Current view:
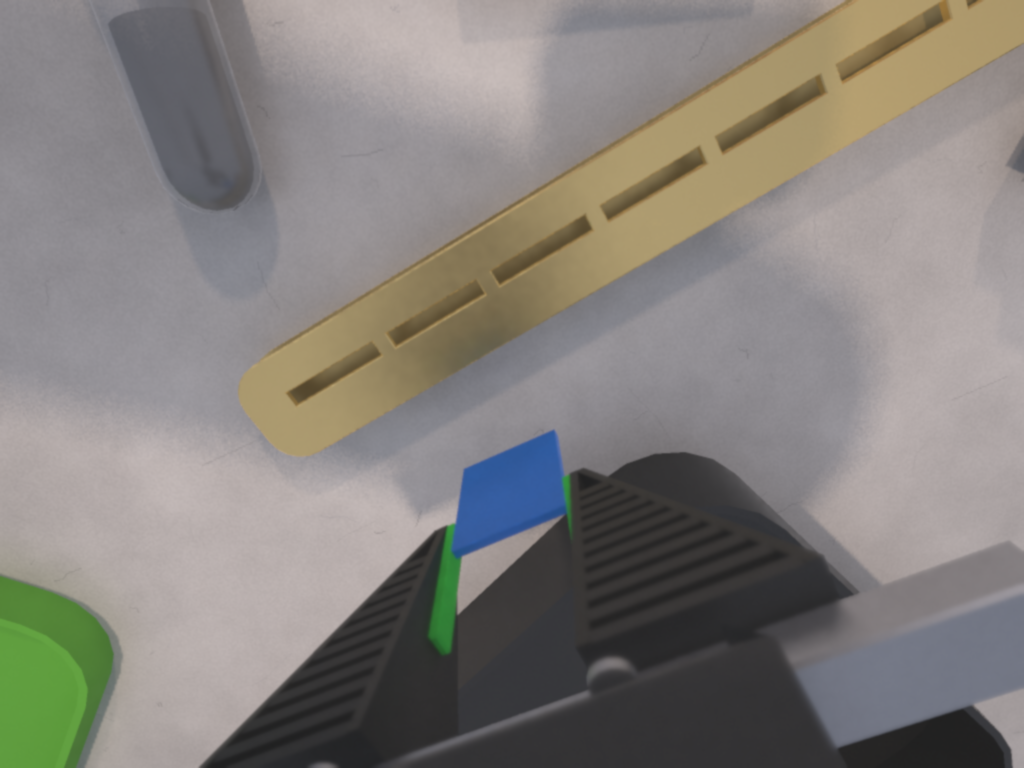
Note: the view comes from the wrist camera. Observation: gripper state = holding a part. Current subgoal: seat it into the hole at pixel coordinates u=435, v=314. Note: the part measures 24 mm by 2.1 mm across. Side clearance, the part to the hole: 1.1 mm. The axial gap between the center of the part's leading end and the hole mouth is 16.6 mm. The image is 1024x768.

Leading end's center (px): (510, 452)
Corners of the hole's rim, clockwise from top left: (385, 333), (476, 279), (485, 294), (395, 347)
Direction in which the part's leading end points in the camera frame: [0.00, -0.36, 0.93]
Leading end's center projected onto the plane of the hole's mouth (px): (506, 424)
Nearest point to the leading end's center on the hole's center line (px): (431, 330)
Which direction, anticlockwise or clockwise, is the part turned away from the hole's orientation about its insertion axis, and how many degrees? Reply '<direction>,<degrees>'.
clockwise,3.9
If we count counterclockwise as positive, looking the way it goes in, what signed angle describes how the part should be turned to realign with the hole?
3.9°
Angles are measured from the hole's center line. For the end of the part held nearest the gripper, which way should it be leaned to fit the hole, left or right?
right
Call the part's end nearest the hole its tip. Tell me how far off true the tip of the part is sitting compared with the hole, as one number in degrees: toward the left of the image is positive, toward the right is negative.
-3.9°
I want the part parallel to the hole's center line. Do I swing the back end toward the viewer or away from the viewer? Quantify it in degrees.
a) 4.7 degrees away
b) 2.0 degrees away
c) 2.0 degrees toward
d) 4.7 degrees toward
c
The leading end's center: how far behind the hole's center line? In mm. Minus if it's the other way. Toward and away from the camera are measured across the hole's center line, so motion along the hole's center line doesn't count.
30
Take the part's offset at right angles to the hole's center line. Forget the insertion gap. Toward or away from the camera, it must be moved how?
Toward the camera
